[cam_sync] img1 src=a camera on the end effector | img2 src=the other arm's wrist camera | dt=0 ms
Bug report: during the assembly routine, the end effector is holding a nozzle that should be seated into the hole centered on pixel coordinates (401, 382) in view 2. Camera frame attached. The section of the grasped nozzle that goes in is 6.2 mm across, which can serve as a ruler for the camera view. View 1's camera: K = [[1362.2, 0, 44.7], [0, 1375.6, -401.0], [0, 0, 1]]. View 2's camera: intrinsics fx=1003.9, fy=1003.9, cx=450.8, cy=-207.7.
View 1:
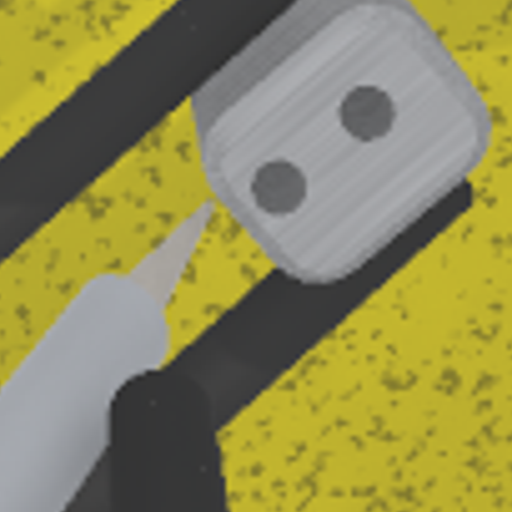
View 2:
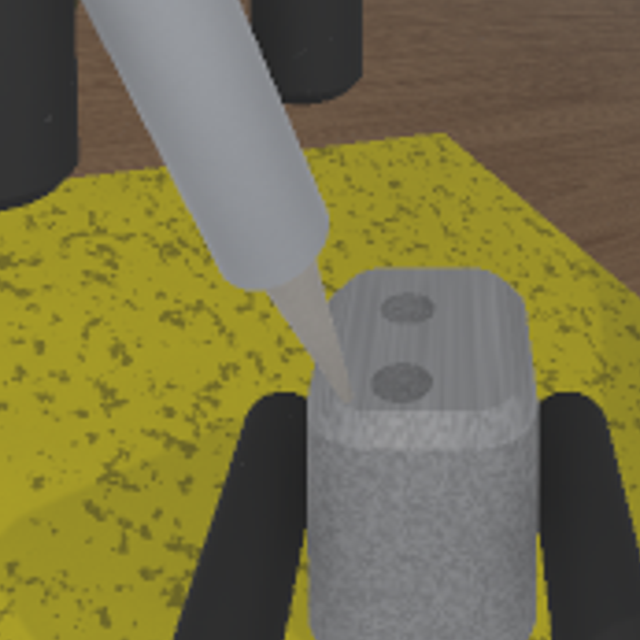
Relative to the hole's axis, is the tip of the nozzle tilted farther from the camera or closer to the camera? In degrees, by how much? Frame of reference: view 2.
Farther, 23°

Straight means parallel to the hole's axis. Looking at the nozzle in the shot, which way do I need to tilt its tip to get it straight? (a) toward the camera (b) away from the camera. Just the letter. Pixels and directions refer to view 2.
a

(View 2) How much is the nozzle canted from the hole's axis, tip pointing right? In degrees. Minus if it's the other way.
15

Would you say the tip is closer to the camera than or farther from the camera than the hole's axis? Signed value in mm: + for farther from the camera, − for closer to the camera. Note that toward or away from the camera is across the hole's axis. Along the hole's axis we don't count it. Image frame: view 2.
-7

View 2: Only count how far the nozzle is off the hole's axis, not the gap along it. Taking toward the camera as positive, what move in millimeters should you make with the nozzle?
-7 mm

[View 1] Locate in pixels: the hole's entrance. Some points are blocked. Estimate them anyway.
[279, 187]

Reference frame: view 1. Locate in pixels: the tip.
[209, 204]

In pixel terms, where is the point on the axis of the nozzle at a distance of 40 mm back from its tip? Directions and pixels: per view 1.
[59, 408]

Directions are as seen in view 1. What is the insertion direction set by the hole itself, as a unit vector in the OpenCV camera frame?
[0.03, -0.03, 1.00]

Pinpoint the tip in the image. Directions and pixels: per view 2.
[347, 397]

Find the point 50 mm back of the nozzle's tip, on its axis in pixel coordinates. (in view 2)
[182, 42]

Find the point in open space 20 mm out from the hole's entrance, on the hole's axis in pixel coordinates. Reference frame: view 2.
[401, 210]

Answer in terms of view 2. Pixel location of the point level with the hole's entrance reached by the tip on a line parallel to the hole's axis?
[347, 427]

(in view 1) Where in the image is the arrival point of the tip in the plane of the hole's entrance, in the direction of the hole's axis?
[207, 192]

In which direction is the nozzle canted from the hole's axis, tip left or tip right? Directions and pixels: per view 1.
Right

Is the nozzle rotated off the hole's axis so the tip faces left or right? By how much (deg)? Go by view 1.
Right, 27°
